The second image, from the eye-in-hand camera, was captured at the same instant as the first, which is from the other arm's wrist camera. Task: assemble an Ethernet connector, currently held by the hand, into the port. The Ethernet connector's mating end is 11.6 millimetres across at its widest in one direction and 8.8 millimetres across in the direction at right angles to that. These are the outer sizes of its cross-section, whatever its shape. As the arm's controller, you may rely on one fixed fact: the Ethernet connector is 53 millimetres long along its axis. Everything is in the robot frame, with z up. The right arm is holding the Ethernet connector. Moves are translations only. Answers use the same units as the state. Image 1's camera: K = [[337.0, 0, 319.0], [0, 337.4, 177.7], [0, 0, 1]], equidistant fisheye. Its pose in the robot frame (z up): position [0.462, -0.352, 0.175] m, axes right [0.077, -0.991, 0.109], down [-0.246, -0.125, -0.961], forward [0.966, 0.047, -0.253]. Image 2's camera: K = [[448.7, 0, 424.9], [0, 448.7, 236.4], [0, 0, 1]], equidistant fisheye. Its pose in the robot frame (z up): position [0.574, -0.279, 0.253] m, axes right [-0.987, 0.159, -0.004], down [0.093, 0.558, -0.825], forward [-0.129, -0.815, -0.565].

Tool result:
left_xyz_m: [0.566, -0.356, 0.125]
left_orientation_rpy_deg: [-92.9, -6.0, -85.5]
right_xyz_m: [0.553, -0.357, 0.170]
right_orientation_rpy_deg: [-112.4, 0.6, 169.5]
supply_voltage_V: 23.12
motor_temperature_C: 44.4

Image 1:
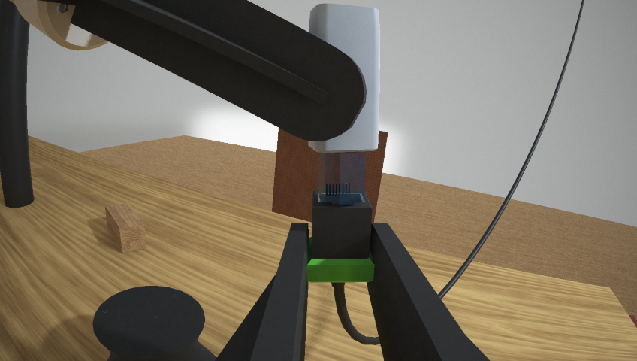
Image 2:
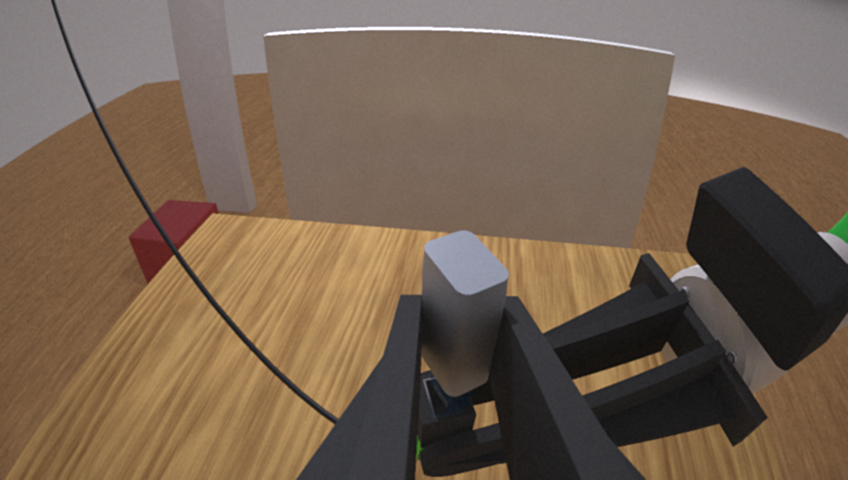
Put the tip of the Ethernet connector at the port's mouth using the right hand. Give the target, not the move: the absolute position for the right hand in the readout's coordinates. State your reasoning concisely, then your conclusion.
Now at [0.553, -0.357, 0.170]
Move by [0.002, 0.000, 0.000]
x: 0.553 + 0.002 = 0.555
y: -0.357 + 0.000 = -0.357
z: 0.170 + 0.000 = 0.170
Final answer: [0.555, -0.357, 0.170]

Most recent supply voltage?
23.12 V

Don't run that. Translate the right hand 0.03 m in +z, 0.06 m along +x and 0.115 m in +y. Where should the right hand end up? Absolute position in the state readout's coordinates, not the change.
[0.613, -0.242, 0.200]
